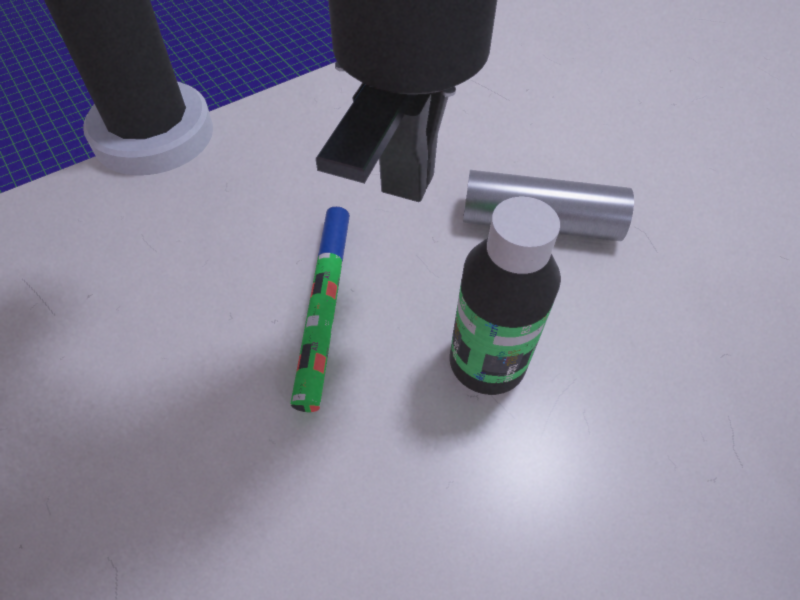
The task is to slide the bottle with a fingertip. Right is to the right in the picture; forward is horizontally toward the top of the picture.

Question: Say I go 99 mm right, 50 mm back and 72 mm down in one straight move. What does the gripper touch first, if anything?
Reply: The bottle
